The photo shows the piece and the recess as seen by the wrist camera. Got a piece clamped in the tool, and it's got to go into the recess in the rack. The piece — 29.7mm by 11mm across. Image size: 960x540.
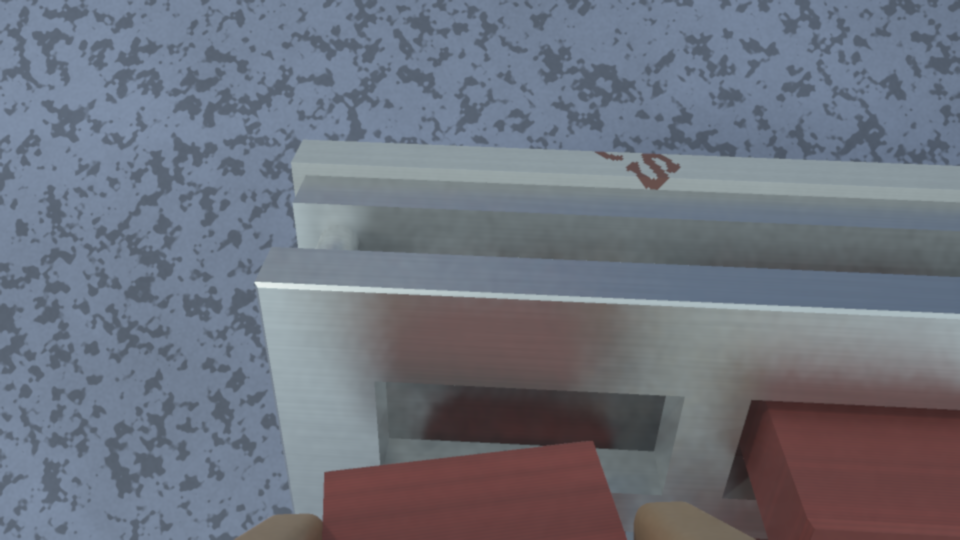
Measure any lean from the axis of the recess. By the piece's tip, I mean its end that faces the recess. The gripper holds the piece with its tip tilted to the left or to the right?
The tip is tilted to the left.

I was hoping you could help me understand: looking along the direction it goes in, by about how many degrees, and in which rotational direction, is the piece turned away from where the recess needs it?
2° counterclockwise

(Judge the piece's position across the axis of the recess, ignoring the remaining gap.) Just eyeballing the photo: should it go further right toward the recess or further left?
It should go further right.

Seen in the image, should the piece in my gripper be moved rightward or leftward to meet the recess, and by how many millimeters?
Rightward, 7.2 mm
